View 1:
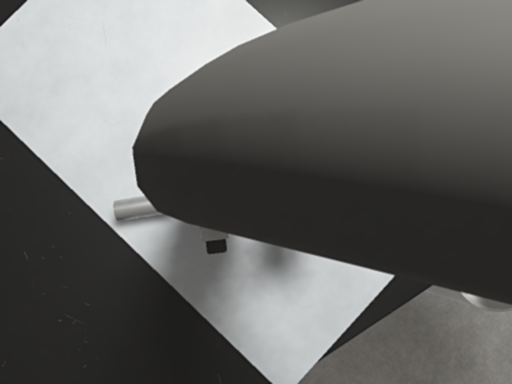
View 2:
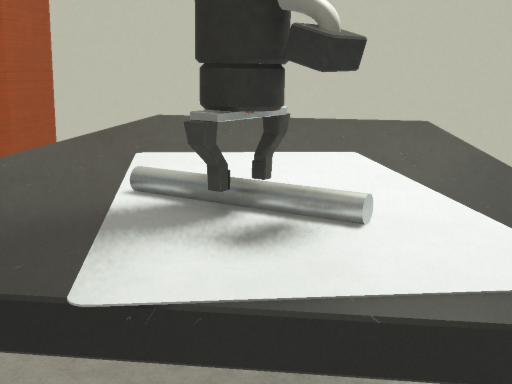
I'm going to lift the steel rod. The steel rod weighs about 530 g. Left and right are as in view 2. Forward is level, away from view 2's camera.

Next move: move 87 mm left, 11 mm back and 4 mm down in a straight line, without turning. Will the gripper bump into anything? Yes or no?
Yes
